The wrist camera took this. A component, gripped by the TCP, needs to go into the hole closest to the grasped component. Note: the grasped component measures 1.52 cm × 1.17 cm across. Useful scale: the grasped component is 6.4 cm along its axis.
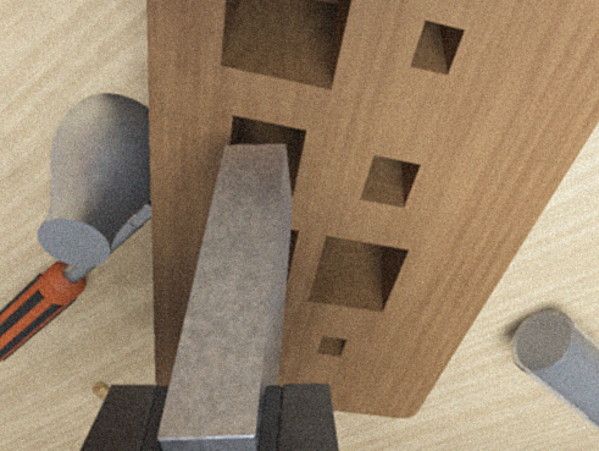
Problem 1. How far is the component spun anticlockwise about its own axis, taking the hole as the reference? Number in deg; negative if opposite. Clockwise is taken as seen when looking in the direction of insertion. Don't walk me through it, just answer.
14.0

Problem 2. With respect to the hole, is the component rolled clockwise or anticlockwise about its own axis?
anticlockwise

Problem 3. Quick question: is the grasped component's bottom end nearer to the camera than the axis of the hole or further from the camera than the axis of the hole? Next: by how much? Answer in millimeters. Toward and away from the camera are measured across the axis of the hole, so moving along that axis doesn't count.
nearer, 2 mm

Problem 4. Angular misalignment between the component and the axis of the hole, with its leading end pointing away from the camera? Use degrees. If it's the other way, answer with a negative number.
4.4

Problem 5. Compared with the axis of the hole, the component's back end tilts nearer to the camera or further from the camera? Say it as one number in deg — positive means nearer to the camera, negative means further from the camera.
4.4
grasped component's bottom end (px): (260,176)
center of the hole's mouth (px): (264,158)
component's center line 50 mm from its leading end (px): (230,377)
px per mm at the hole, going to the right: 4.7
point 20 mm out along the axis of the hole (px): (254,222)
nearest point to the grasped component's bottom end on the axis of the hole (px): (260,185)
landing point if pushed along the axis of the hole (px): (264,149)
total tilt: 4.5 degrees
